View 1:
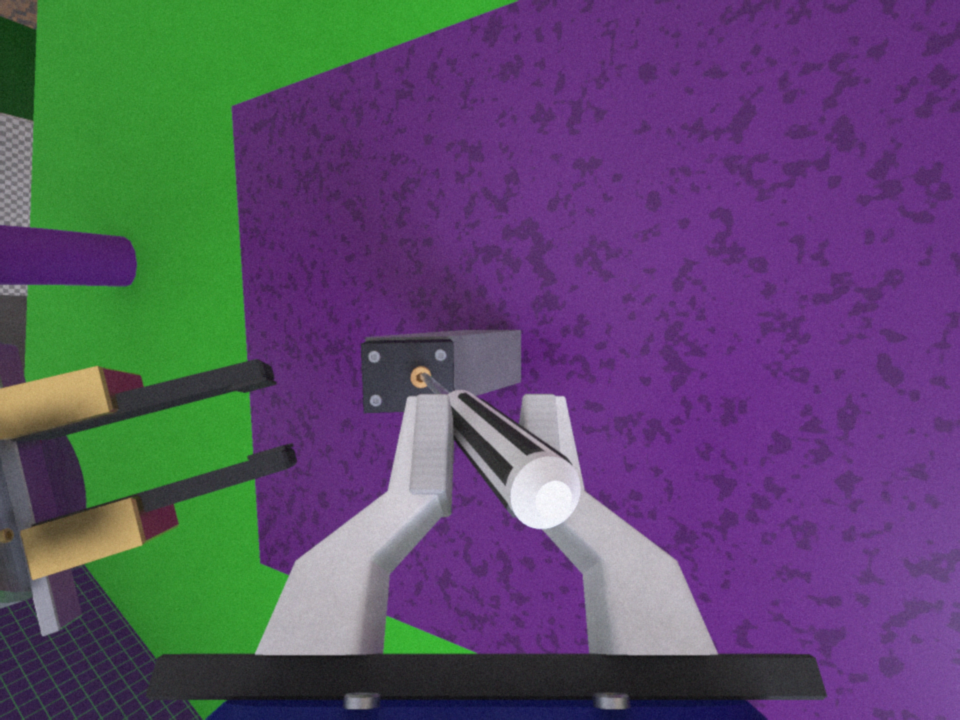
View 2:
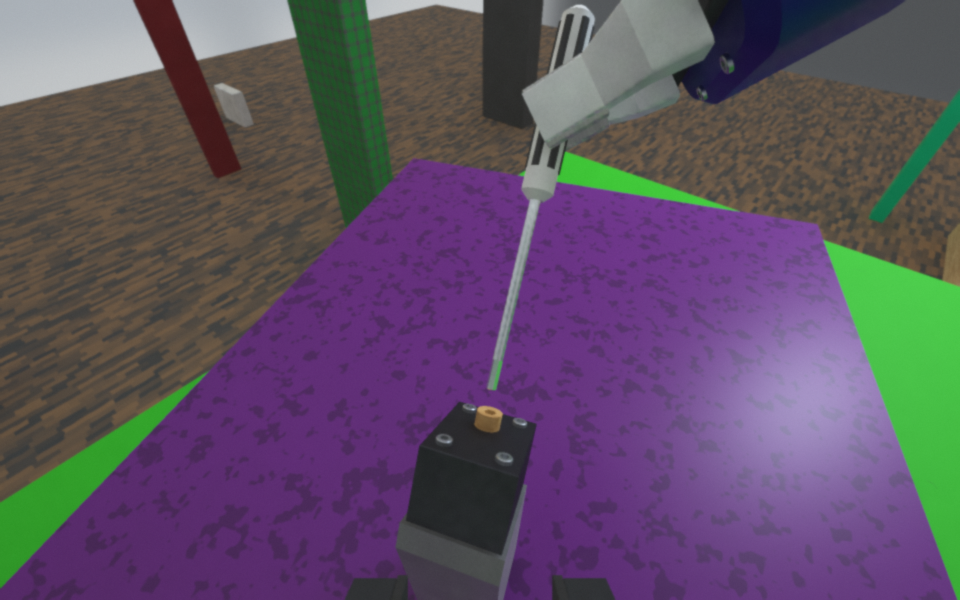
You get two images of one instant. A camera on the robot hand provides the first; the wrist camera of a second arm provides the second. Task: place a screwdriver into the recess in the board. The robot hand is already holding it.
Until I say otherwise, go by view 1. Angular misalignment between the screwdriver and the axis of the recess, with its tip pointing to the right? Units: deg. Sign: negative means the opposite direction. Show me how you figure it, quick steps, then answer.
Tip at (424, 376)
50 mm back along its center line: (447, 398)
If it were straight, that would be at (422, 398)
The difference has a component of 25.5 px to the right
At about 3.42 px/mm, that's 25.5 / 3.42 = 7.5 mm
Its rear end leans asin(7.5 / 50) = 9° that way, so its tip points to the left
Final answer: -9
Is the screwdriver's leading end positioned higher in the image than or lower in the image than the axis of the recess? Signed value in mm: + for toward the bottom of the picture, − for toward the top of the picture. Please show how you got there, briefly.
Tip at (424, 376), recess at (421, 377)
Gap along the axis ≈ 7.1 mm
Pushed straight in, it lands at (424, 374)
Its miss has a component of 3.5 px toward the top of the picture
Scale that way ≈ 2.41 px/mm
Offset = 3.5 / 2.41 = 1.5 mm
Final answer: -1.5
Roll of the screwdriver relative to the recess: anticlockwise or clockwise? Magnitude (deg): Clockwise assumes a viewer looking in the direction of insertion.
Unclear from this view: somewhere between 6 degrees clockwise and 22 degrees anticlockwise. I'd look again from closer, or from another side.
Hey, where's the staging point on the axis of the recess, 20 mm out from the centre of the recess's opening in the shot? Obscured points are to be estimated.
(420, 384)
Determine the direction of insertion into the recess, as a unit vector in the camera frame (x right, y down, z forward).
[-0.12, -0.11, 0.99]
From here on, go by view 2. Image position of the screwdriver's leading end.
(490, 389)
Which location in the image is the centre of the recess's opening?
(489, 411)
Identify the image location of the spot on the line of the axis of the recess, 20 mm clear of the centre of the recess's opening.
(501, 353)
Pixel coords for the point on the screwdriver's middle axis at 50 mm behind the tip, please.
(525, 241)
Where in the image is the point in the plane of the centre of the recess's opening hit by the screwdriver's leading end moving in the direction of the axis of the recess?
(486, 408)
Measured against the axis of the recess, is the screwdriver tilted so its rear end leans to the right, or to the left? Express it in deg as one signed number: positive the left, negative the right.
-2
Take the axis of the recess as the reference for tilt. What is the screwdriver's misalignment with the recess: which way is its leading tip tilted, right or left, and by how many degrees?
Left, 2 degrees
